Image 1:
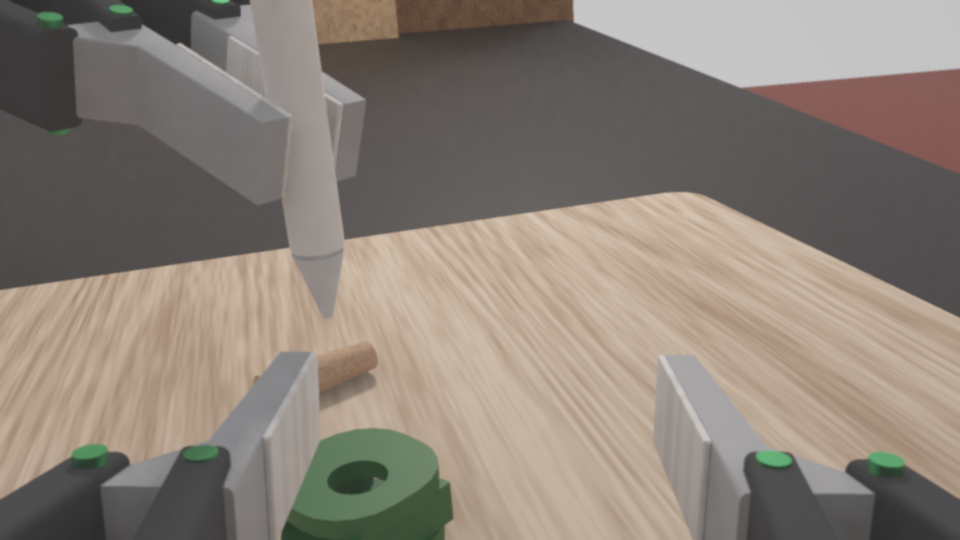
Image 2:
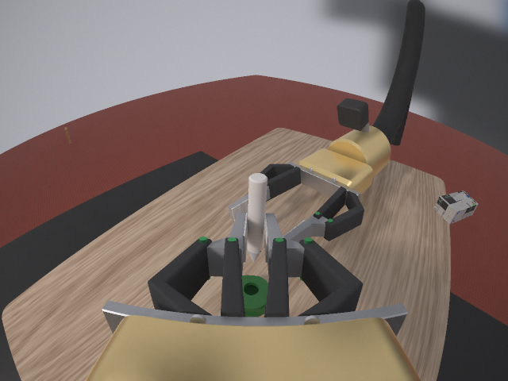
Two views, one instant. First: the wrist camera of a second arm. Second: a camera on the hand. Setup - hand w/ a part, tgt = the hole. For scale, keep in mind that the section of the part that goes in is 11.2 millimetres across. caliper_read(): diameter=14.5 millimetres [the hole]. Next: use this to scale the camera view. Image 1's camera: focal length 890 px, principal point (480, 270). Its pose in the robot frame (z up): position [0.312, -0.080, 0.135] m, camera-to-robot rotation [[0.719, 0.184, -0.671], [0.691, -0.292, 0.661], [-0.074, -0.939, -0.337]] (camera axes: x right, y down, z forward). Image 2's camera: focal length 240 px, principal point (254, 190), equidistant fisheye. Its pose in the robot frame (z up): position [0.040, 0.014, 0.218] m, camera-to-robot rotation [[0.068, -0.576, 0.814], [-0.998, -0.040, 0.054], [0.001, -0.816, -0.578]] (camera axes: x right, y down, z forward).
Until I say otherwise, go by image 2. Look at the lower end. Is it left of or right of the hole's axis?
Right
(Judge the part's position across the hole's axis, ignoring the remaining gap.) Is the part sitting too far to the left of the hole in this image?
No
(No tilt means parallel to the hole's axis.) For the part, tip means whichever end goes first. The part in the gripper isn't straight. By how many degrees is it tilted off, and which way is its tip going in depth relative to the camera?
2°, tip toward the camera
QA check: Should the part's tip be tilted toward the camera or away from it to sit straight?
The tip should be tilted 2° away from the camera.
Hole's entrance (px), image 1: (357, 477)
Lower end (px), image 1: (327, 316)
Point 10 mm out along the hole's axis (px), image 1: (352, 440)
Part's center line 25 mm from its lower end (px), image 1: (311, 207)
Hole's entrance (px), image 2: (251, 288)
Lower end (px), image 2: (253, 261)
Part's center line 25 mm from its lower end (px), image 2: (255, 239)
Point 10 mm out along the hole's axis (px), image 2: (251, 283)
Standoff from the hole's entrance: 42.2 mm
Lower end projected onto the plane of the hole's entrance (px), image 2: (253, 288)
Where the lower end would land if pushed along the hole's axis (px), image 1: (351, 482)
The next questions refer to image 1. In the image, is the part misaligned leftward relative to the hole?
Yes
